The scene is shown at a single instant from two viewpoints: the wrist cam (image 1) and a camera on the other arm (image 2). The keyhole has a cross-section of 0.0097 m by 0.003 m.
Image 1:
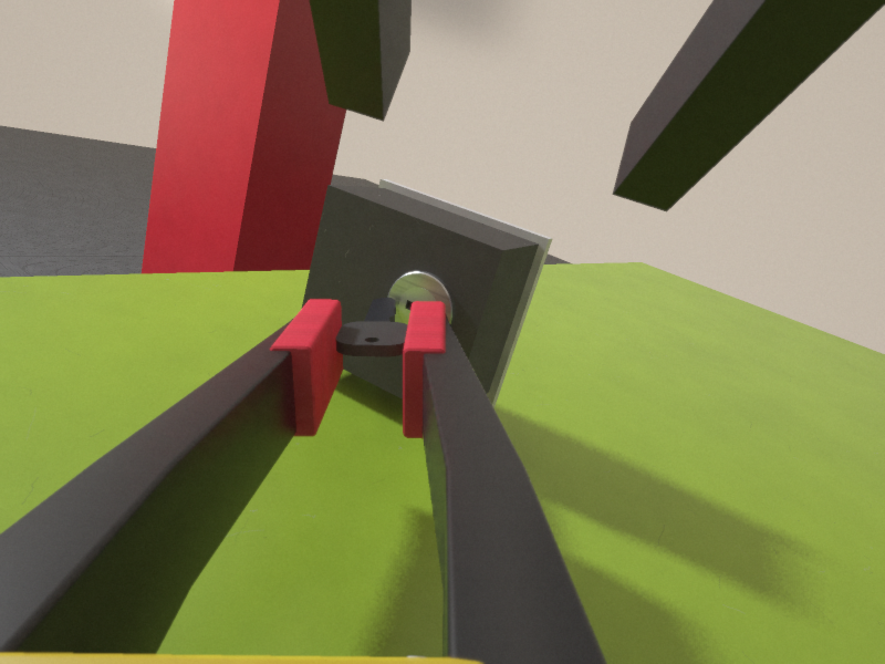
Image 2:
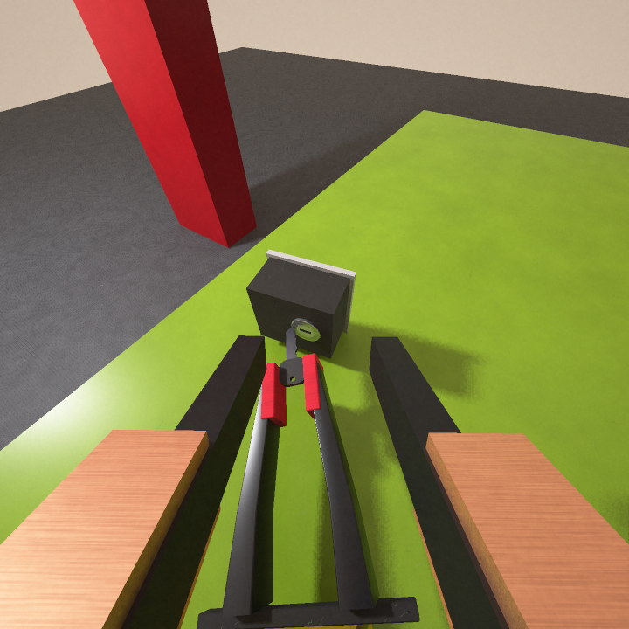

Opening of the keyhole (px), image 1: [418, 309]
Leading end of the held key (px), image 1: [387, 300]
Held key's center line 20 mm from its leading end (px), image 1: [381, 318]
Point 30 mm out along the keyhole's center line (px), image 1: [368, 324]
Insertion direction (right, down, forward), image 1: [0.43, -0.17, 0.89]
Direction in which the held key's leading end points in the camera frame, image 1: [-0.01, -0.31, 0.95]
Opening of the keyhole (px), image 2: [305, 331]
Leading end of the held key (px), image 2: [291, 328]
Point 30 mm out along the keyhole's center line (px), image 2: [288, 363]
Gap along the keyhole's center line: 0.9 mm
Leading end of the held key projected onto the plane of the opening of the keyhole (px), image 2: [292, 328]
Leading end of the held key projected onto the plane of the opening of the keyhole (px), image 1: [388, 300]

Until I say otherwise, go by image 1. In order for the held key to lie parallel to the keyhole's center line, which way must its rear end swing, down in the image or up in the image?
Up

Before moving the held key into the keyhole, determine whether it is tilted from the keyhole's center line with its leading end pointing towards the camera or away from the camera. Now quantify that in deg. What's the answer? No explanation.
Away, 23°

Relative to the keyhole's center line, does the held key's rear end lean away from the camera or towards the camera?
Towards

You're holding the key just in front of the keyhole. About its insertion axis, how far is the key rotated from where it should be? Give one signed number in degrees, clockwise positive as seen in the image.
-15°

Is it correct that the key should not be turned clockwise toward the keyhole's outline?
No

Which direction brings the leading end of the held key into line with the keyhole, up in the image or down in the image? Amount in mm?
Down, 5.6 mm

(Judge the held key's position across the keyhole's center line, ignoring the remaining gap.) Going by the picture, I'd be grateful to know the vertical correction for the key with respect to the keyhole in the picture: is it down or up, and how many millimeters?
Down, 5.6 mm

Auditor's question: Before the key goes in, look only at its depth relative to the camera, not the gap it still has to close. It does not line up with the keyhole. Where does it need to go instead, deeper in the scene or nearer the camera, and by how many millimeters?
Nearer the camera, 10.3 mm

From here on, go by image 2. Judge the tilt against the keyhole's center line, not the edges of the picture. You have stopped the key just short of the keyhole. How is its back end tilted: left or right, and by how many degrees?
Right, 25°

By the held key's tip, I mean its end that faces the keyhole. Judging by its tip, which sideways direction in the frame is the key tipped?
Left
